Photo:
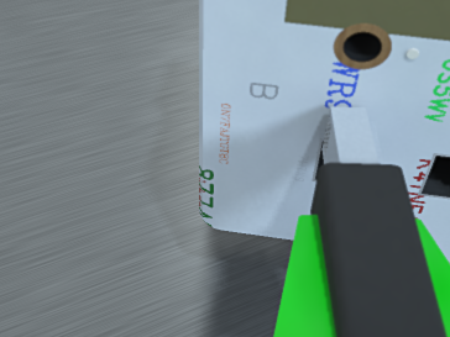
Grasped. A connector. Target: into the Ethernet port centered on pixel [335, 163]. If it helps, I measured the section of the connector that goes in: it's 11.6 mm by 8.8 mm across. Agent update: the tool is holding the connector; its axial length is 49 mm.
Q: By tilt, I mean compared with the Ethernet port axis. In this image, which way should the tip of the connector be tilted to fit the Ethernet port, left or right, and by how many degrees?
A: Right, 7 degrees
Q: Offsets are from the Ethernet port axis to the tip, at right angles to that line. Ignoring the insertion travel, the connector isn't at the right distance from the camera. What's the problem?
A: It's too close to the camera.
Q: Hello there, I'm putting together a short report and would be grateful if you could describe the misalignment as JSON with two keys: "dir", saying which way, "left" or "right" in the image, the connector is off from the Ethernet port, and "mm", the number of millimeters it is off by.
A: {"dir": "right", "mm": 1.3}
